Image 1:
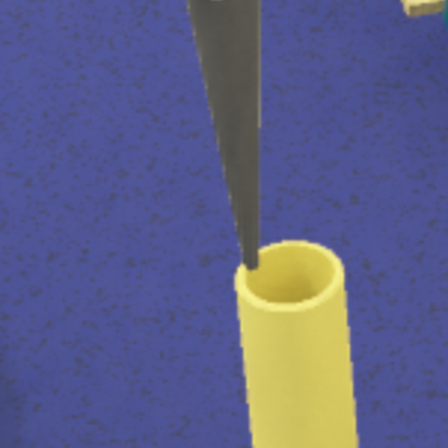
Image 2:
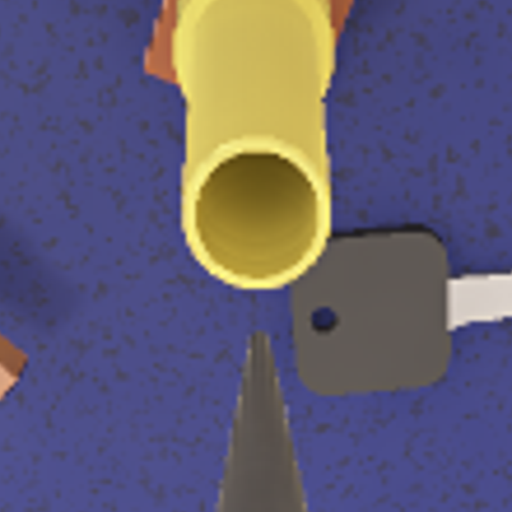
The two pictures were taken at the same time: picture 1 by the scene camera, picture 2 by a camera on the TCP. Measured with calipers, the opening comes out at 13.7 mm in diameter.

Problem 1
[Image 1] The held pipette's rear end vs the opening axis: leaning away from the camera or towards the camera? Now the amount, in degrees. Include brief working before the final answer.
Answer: If it were straight, the held pipette would be seen about 50° from end-on
It's seen about 50° from end-on
Its rear end leans 50 - 50 = 0°
=> 0°

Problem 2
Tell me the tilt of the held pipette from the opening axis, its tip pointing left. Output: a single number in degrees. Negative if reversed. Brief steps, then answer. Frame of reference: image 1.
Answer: Tip at (251, 265)
30 mm back along its center line: (234, 102)
If it were straight, that would be at (235, 103)
The difference has a component of 0.4 px left
At about 7.1 px/mm, that's 0.4 / 7.1 = 0.1 mm
Its rear end leans asin(0.1 / 30) = 0° that way
=> 0

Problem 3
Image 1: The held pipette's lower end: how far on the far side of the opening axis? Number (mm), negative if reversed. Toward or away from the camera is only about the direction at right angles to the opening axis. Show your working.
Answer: Image 1: tip at (251, 265), opening at (289, 274)
Image 2: tip at (259, 340), opening at (257, 216)
Let g be the gap along the axis, d the offset away from image 1's camera, and s the offset to the right in image 1
s ≈ -5.4 mm
In image 1 it looks 1.8 mm out along the axis: 0.77 g + 0.64 d = 1.8
In image 2 it looks 12.4 mm out along the axis: 0.35 g - 0.78 d - 0.52 s = 12.4
Solving: g = 9.1 mm, d = -8.2 mm
=> -8.2

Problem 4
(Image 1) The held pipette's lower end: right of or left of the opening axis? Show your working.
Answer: Tip at (251, 265), opening at (289, 274)
Gap along the axis ≈ 9.2 mm
Pushed straight in, it lands at (256, 313)
Its miss has a component of 36.5 px left
Scale that way ≈ 6.73 px/mm
Offset = 36.5 / 6.73 = 5.4 mm
=> left
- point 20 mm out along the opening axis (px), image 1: (279, 170)
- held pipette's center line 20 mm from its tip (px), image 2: (260, 424)
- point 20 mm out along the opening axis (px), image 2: (258, 291)
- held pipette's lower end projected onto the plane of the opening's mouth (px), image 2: (258, 305)
